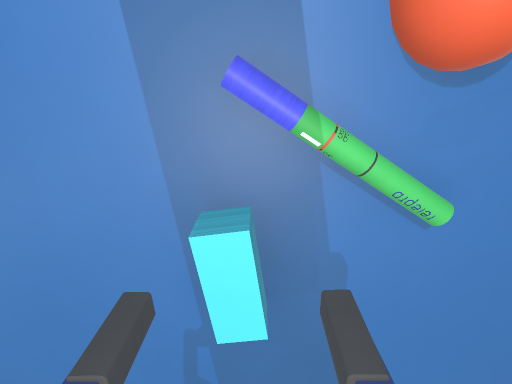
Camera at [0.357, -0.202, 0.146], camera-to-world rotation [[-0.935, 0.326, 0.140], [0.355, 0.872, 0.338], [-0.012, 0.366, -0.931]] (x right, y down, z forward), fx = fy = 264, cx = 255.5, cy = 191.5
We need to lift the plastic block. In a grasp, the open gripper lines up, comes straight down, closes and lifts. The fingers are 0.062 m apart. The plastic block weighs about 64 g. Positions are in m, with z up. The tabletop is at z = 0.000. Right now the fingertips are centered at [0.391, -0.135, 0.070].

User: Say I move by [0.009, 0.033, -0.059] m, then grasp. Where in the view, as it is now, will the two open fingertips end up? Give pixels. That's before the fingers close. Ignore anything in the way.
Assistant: [201, 275] and [300, 273]

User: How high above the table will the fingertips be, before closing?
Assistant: 0.011 m

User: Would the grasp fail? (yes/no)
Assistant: no

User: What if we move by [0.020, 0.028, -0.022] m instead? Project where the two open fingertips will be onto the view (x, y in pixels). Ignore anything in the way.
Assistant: [161, 321] and [286, 320]

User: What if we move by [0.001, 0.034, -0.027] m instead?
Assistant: [202, 312] and [324, 311]

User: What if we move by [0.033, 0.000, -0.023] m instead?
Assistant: [110, 285] and [240, 283]

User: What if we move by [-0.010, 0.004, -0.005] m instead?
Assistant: [185, 294] and [345, 293]
